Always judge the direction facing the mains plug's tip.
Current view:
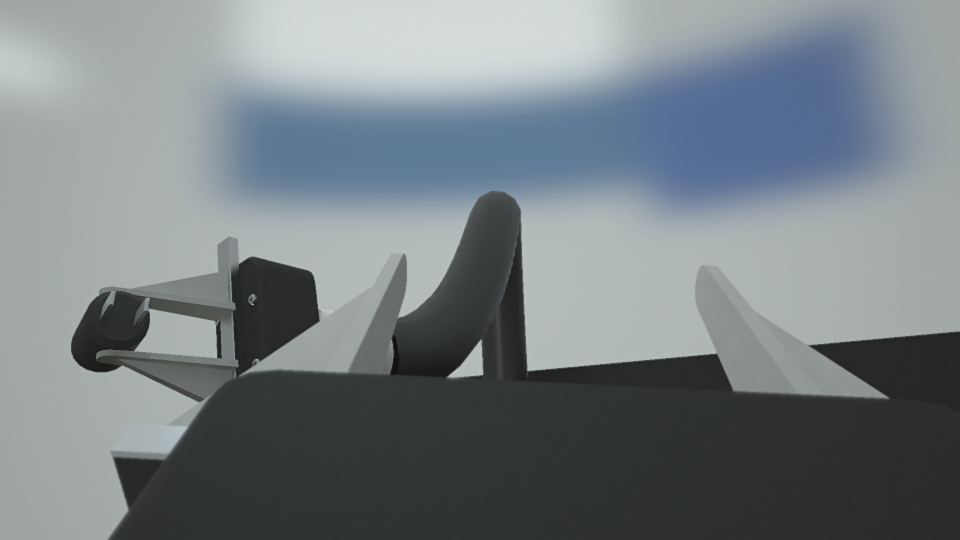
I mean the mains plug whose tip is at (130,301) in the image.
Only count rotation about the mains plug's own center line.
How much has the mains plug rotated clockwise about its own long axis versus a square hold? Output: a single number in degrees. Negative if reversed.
8.3
